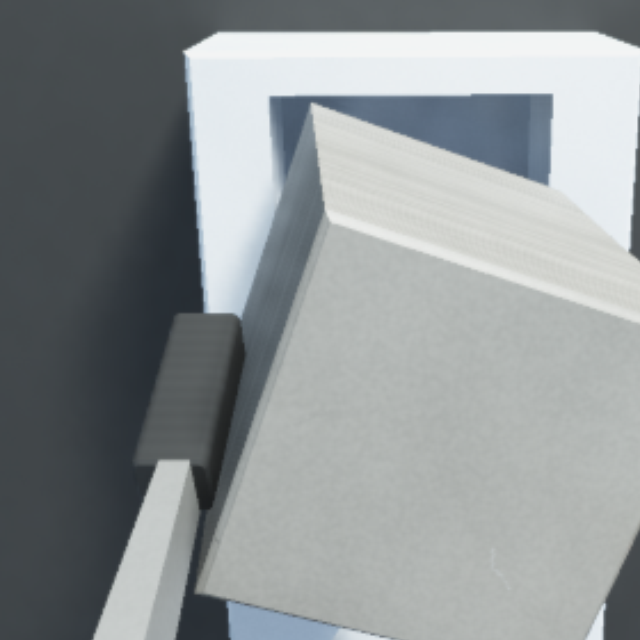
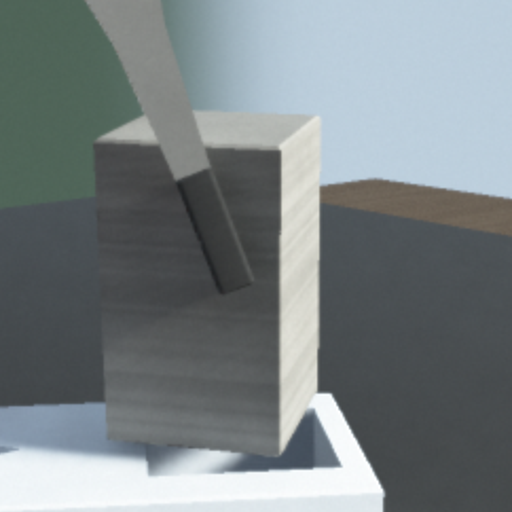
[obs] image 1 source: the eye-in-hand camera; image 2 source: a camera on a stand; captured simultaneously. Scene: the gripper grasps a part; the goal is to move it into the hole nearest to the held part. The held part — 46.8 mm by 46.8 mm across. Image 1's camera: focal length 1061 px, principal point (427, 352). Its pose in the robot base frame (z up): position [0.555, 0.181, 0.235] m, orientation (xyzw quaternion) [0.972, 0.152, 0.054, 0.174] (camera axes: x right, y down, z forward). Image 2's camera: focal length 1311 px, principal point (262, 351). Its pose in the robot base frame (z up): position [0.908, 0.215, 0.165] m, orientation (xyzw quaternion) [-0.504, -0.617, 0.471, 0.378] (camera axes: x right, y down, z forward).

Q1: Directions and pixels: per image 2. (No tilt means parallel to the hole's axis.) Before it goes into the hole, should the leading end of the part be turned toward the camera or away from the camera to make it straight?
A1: toward
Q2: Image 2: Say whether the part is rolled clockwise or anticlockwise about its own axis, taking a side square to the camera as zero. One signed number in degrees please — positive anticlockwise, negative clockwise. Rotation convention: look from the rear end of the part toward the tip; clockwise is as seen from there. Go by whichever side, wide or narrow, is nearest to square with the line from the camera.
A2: -16.1
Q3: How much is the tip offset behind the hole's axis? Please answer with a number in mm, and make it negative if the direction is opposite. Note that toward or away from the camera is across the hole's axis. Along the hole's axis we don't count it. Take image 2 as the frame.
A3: +3
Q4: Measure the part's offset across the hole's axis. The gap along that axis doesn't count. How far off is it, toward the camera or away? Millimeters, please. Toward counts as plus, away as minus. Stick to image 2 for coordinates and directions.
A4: -3 mm
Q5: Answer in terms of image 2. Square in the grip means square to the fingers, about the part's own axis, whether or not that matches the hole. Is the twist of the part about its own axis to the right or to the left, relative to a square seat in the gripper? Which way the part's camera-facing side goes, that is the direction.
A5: Left
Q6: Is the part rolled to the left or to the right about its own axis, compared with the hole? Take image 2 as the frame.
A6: Left
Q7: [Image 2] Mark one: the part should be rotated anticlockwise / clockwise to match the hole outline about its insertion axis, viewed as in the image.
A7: anticlockwise
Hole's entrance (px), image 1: (412, 233)
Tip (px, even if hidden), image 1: (394, 270)
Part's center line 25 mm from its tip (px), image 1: (408, 314)
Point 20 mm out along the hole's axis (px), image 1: (417, 263)
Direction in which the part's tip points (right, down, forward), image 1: [-0.12, -0.35, 0.93]
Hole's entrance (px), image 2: (237, 439)
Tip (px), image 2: (216, 416)
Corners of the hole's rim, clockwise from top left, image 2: (142, 414), (314, 407), (343, 467), (147, 477)
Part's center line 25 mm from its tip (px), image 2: (215, 330)
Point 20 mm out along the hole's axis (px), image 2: (236, 369)
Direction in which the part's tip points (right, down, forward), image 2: [0.00, 0.94, 0.34]
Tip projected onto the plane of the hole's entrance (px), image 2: (217, 436)
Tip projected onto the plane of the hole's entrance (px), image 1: (393, 261)
